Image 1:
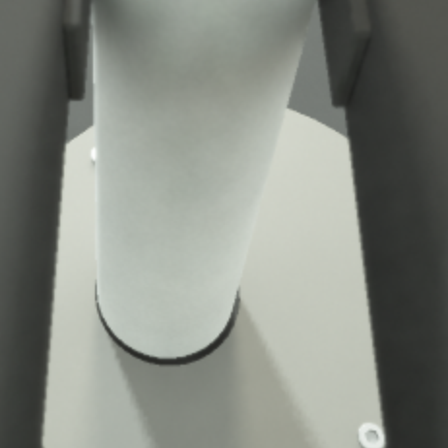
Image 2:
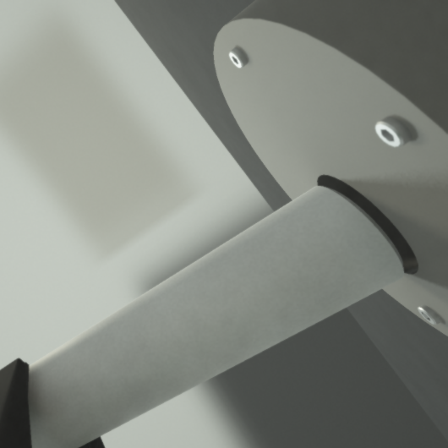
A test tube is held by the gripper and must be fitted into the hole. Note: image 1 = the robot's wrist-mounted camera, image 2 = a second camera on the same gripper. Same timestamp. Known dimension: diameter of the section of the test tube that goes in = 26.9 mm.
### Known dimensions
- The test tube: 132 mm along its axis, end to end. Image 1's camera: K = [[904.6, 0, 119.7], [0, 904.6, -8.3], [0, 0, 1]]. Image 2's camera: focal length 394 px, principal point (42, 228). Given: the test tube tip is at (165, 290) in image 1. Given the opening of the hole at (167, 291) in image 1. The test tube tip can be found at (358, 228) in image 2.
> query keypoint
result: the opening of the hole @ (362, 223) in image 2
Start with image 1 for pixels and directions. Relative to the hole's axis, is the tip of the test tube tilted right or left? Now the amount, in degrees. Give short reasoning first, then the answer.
Tip at (165, 290)
50 mm back along its center line: (181, 158)
If it were straight, that would be at (177, 158)
The difference has a component of 4.1 px right
At about 6.45 px/mm, that's 4.1 / 6.45 = 0.6 mm
Its rear end leans asin(0.6 / 50) = 1° that way, so its tip points left
Final answer: Left, 1°
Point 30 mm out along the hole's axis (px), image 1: (174, 221)
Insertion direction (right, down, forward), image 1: [0.00, 0.66, 0.75]
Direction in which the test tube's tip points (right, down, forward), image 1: [-0.01, 0.66, 0.75]
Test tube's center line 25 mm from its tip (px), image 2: (260, 284)
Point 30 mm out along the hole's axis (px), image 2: (247, 291)
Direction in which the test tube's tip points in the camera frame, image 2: [0.77, -0.57, -0.28]
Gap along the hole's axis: 1.5 mm
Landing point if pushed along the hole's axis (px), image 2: (364, 225)
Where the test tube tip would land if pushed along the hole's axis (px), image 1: (164, 293)
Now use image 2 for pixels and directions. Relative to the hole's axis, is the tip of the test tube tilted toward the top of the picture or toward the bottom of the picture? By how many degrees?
Down, 1°
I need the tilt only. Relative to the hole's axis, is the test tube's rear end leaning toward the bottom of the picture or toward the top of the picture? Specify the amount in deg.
Up, 1°
